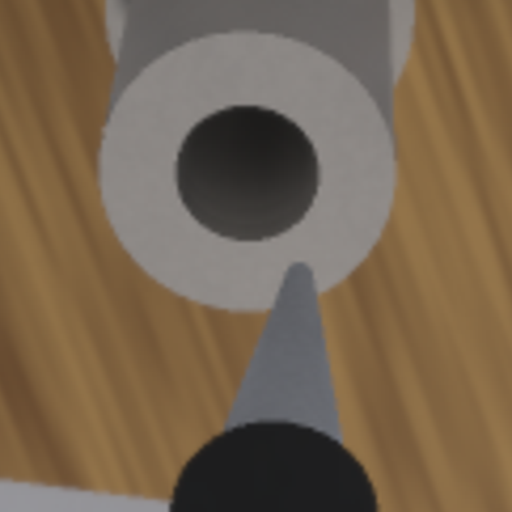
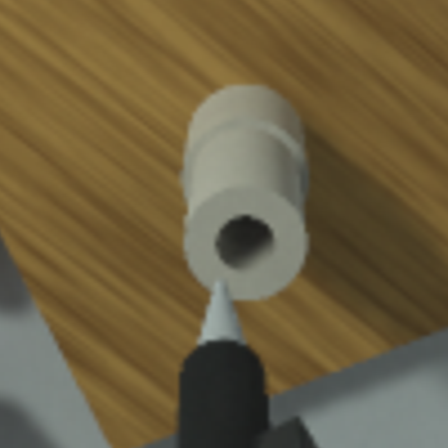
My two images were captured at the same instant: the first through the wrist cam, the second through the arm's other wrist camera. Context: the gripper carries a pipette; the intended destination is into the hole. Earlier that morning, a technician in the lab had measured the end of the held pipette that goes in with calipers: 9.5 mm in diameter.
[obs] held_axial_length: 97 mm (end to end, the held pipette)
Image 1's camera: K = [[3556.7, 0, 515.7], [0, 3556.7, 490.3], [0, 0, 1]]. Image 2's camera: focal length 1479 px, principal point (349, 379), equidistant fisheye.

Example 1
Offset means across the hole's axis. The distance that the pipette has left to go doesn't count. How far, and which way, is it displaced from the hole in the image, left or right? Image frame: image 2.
4 mm left
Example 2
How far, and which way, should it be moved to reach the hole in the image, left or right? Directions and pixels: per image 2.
4 mm right
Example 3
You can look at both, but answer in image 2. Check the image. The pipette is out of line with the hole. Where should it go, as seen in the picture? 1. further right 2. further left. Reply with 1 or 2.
1
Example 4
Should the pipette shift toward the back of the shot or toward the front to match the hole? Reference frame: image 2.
Toward the front
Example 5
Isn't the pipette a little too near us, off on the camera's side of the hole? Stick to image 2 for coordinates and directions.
No
